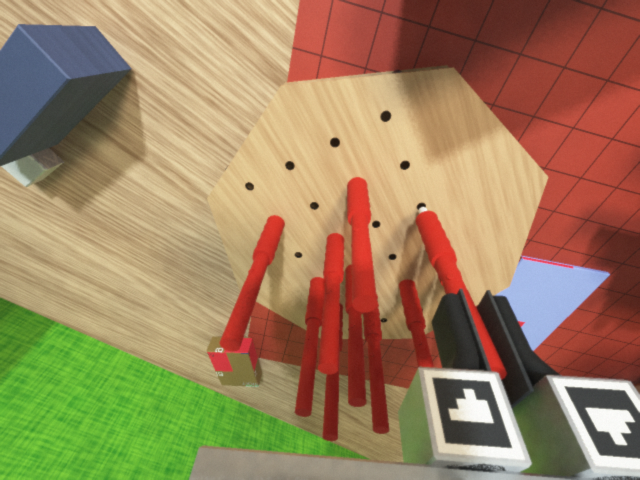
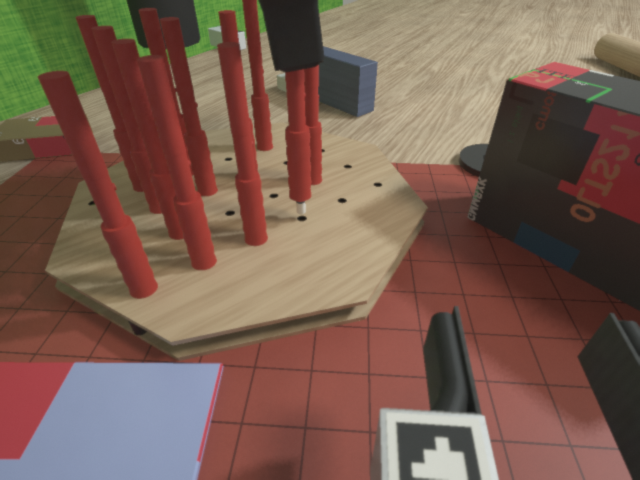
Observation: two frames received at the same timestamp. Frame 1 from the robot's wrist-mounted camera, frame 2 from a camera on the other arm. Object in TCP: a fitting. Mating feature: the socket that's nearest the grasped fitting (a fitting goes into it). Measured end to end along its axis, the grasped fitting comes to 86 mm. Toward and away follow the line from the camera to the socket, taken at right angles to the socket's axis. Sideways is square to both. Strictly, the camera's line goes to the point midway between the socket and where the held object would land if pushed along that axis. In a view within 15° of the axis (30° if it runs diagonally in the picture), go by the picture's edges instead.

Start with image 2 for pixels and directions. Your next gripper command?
It's lined up and straight, so push it straight in.
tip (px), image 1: (422, 210)
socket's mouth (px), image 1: (421, 206)
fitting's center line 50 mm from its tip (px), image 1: (451, 279)
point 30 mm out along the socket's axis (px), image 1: (435, 240)
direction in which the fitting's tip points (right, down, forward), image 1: [0.08, -0.57, 0.82]
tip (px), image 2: (301, 212)
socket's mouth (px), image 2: (301, 218)
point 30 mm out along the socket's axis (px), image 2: (299, 160)
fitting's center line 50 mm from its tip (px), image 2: (295, 103)
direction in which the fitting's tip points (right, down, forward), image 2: [0.00, 0.77, 0.64]
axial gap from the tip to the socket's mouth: 3.7 mm
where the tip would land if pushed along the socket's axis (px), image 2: (301, 218)
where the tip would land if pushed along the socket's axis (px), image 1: (421, 207)
